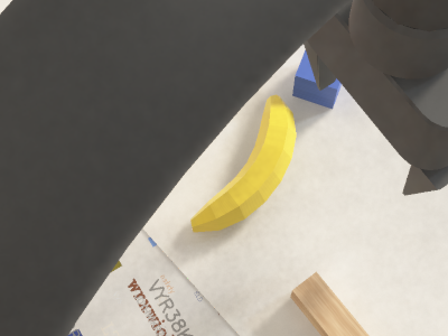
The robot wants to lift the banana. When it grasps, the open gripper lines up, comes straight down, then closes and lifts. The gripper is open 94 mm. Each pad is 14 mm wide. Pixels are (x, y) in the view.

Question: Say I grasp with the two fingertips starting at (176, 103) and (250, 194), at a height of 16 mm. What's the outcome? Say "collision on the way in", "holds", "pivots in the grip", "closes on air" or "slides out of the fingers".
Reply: collision on the way in
